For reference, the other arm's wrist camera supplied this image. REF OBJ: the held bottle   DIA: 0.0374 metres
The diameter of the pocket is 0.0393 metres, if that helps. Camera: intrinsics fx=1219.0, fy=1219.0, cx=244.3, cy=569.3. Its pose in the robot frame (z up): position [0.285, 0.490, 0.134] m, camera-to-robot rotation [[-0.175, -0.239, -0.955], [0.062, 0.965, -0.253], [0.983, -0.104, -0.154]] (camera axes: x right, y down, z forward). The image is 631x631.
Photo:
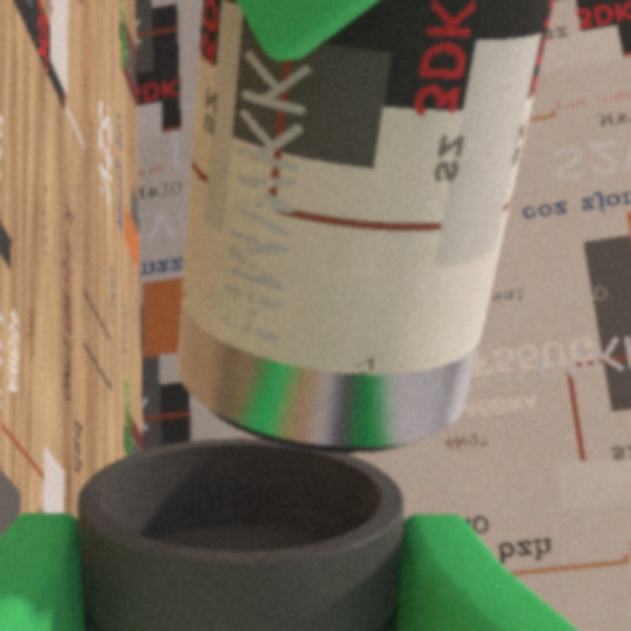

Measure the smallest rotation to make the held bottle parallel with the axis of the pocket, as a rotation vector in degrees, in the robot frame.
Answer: [5, 3, -8]
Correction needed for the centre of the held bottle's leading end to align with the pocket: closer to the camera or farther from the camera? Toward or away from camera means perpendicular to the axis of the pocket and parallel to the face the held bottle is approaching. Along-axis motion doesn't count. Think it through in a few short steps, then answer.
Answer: Leading end at [320, 390], pocket at [240, 492]
Gap along the axis ≈ 16.5 mm
Pushed straight in, it lands at [316, 507]
Its miss has a component of 14.1 px closer to the camera
Scale that way ≈ 2.79 px/mm
Offset = 14.1 / 2.79 = 5.1 mm
So: farther
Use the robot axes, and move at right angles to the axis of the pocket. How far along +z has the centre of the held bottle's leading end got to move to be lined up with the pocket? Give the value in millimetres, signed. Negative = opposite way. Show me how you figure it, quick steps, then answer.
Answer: Move right ≈ -10.4 mm, along [-0.15, 0.08, 0.98]
Move farther from the camera ≈ 5.1 mm, along [-0.76, -0.65, -0.06]
z: -10.4 × 0.98 + 5.1 × -0.06 = -10.5 mm
So: -10.5
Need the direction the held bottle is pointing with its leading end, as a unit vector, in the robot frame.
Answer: [-0.71, 0.65, -0.27]
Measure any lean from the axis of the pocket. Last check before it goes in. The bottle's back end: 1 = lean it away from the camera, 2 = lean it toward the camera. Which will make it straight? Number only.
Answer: 1
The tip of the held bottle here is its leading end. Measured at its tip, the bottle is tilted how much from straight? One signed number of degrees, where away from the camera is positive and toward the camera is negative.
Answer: +8°
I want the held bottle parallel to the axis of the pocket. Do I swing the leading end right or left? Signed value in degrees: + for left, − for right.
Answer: -6
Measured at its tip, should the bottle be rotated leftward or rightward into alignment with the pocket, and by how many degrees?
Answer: Rightward, 6°
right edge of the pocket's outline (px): [381, 494]
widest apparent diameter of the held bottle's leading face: 256 px
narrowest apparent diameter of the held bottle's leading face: 111 px
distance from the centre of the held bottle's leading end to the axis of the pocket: 11.6 mm
